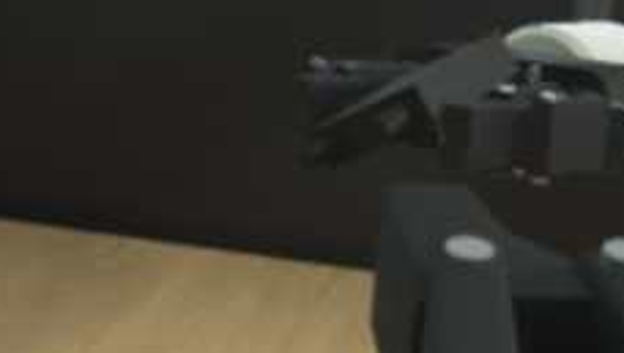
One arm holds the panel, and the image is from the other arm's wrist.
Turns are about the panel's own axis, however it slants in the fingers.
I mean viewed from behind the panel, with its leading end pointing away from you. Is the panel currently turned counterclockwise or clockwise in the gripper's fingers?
clockwise
